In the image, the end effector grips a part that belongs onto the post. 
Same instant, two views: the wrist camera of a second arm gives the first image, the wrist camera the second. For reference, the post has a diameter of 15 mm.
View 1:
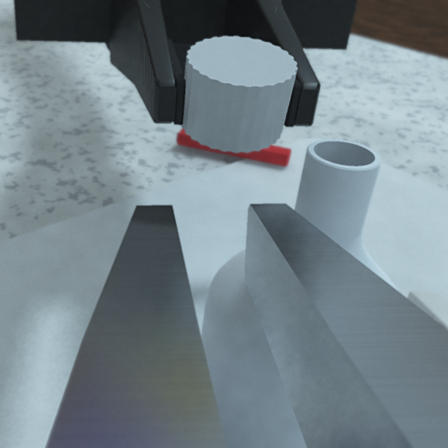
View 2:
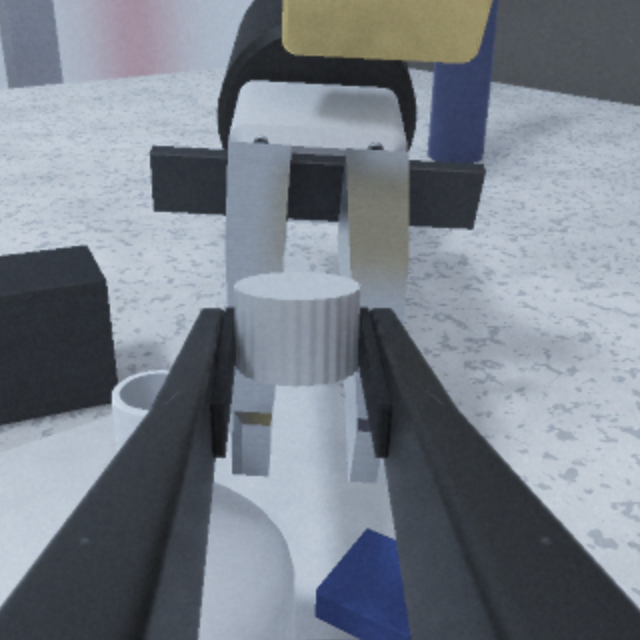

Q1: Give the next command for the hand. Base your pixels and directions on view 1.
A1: Swing the part's top 3.3° left and 9.5° away from the camera, pivoting on its leading end. Shift the part 23.3 mm right and 6.8 mm away from the camera. Then guide it straight on.
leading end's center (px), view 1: (230, 123)
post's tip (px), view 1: (344, 153)
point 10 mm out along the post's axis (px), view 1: (355, 107)
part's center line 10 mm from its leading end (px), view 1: (238, 78)
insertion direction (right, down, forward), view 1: [-0.04, 0.85, 0.52]
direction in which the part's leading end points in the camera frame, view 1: [-0.05, 0.75, 0.66]
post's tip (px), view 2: (155, 390)
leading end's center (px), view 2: (296, 365)
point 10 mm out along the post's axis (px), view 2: (151, 339)
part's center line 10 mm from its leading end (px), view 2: (297, 307)
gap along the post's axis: 5.6 mm
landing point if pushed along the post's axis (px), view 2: (296, 393)
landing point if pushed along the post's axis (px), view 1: (227, 149)
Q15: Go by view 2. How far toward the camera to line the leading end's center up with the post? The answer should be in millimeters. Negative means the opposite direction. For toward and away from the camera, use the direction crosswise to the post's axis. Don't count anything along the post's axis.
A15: -3.0
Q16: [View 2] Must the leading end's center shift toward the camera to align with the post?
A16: no
